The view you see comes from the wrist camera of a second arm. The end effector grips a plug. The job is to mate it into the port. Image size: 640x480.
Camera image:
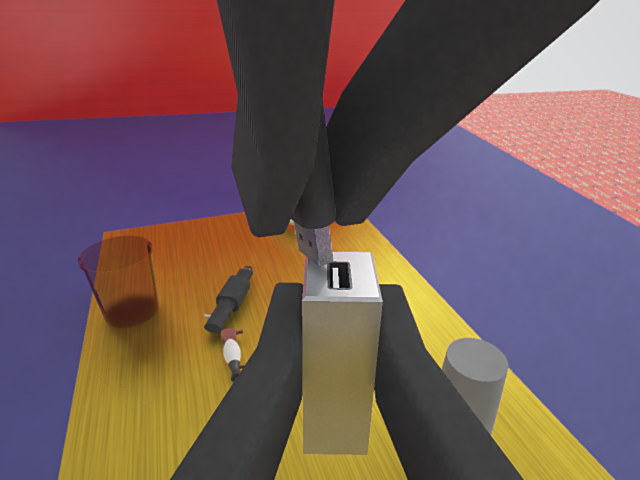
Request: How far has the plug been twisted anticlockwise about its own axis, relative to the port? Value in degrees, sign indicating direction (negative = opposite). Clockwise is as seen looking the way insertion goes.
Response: 30
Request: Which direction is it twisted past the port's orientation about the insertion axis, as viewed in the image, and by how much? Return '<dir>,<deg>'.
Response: counterclockwise,30
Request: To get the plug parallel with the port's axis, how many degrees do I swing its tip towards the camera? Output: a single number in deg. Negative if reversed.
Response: 1
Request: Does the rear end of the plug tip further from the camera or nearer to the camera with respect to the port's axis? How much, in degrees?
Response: 1° nearer
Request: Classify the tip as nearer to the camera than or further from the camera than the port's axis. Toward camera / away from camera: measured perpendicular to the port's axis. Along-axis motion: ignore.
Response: Further
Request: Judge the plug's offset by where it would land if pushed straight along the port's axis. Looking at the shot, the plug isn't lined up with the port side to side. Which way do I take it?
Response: Right
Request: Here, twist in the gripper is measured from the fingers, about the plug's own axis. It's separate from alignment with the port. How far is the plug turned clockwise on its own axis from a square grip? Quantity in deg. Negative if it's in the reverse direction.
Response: -4
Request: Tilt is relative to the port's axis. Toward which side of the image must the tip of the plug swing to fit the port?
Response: Left
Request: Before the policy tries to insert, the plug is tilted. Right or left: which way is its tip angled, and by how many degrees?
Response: Right, 8 degrees
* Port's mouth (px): (339, 274)
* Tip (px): (315, 256)
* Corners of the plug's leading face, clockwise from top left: (298, 250), (312, 245), (334, 261), (319, 267)
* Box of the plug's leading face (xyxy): [298, 245, 334, 267]
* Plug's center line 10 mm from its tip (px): (310, 223)
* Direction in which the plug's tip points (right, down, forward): [0.13, 0.88, 0.46]
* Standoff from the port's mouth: 1.3 mm
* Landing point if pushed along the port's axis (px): (315, 260)
